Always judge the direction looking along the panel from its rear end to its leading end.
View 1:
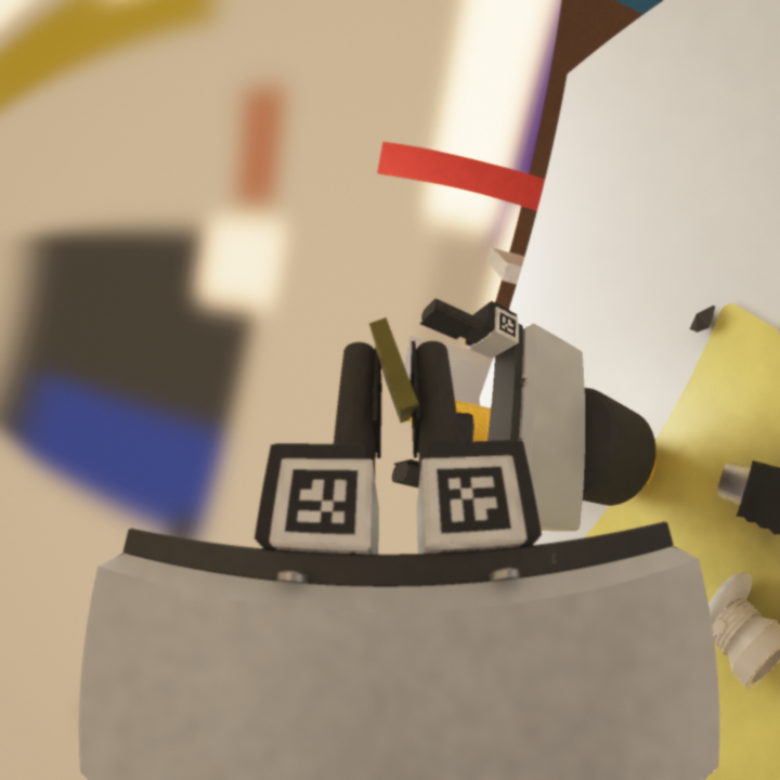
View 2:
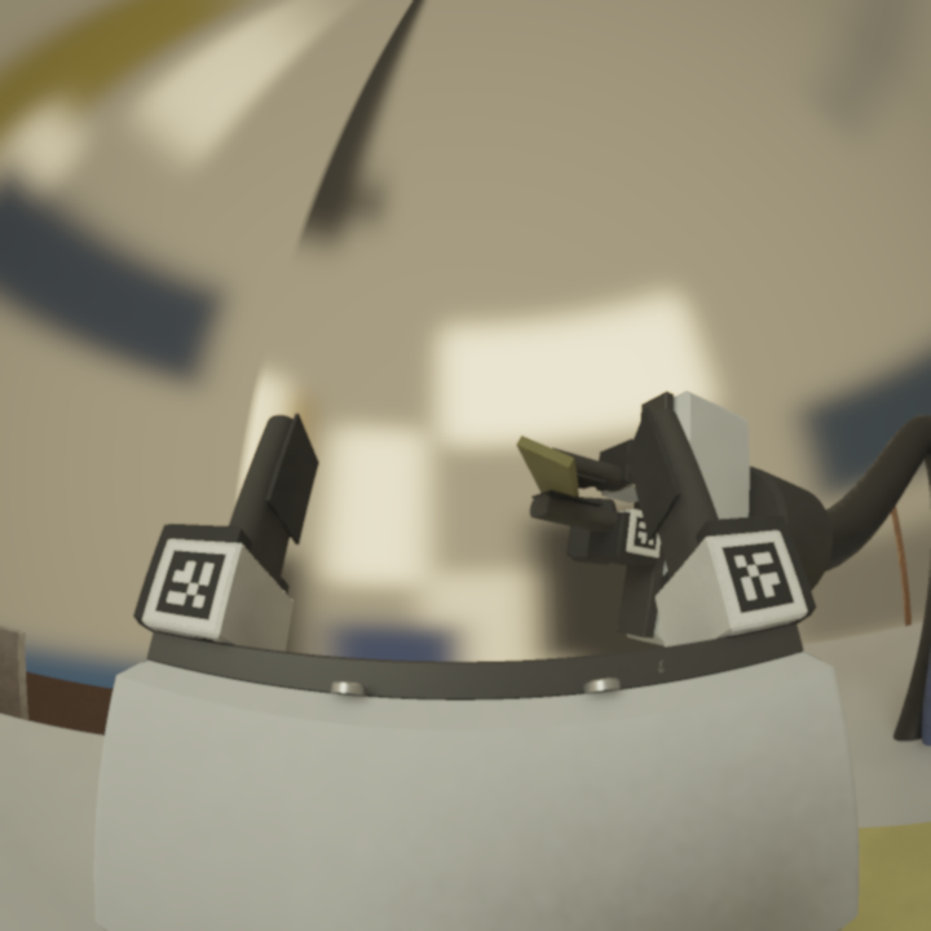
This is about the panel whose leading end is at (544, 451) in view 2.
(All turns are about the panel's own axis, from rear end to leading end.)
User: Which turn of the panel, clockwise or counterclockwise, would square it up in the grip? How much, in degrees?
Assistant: Clockwise, 19°
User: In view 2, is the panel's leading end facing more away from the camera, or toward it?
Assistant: Toward
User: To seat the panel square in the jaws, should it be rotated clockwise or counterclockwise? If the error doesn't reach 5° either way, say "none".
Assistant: Clockwise
